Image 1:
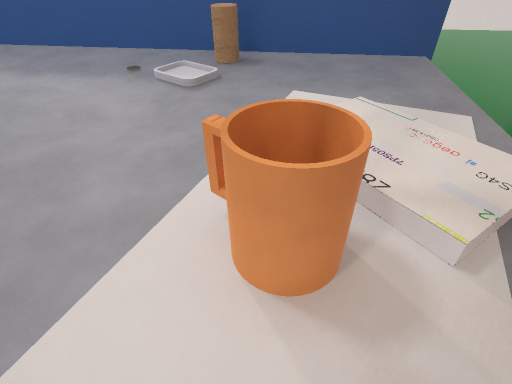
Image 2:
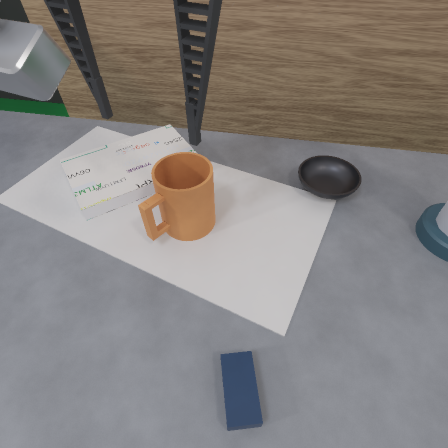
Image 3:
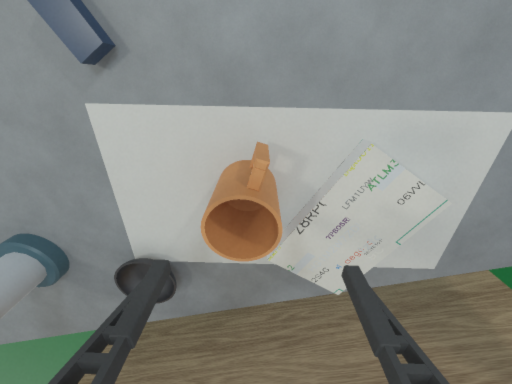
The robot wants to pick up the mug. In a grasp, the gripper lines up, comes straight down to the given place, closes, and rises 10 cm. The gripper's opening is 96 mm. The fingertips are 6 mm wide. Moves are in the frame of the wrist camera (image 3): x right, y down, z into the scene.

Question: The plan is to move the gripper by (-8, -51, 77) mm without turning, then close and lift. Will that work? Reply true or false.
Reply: true

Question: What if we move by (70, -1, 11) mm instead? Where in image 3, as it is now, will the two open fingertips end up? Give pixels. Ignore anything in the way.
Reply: (291, 257) and (449, 262)

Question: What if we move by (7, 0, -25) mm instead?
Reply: (163, 284) and (381, 291)

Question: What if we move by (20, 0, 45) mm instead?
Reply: (219, 245) and (344, 248)

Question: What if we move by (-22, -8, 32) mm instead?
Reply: (157, 237) and (292, 241)
